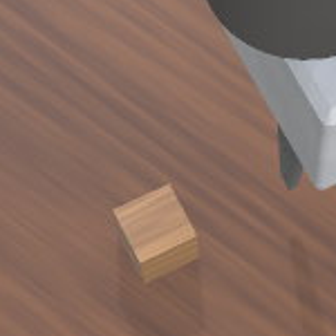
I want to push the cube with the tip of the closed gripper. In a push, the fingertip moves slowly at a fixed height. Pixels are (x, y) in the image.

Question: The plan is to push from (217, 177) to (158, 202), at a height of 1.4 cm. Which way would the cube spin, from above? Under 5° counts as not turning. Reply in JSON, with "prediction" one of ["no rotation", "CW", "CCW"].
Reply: {"prediction": "CCW"}
